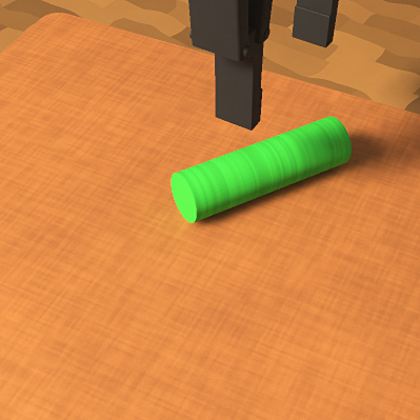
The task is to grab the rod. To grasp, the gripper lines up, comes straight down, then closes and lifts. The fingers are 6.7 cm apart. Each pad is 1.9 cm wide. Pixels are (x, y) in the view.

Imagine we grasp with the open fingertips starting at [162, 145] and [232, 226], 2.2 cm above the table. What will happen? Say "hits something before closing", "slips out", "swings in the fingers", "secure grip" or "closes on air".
slips out
